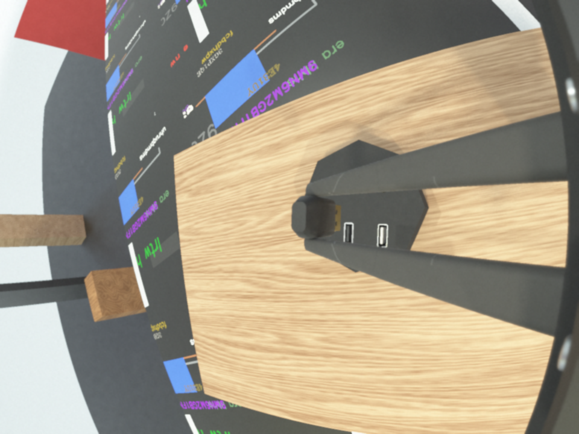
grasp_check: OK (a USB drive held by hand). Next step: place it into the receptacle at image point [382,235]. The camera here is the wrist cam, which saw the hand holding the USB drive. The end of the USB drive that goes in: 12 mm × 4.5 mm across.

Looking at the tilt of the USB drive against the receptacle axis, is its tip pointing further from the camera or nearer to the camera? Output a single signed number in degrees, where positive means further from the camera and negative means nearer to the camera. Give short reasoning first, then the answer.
If it were straight, the USB drive would be seen about 26° from end-on
It's seen about 22° from end-on
Its rear end leans 26 - 22 = 4° nearer to the camera, so its tip points further from the camera
=> 4

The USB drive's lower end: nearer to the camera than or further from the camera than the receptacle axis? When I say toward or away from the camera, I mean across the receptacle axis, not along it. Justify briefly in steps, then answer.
Tip at [336, 217], receptacle at [382, 235]
Gap along the axis ≈ 42.6 mm
Pushed straight in, it lands at [366, 217]
Its miss has a component of 14.3 px further from the camera
Scale that way ≈ 1.58 px/mm
Offset = 14.3 / 1.58 = 9.1 mm
=> further
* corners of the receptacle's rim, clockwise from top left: [378, 224], [387, 225], [386, 246], [377, 246]
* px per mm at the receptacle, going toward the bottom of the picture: 1.7
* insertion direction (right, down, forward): [0.56, 0.01, 0.83]
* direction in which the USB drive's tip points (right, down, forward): [0.51, 0.02, 0.86]
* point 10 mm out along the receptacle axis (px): [377, 236]
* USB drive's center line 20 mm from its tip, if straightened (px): [315, 217]
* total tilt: 4°
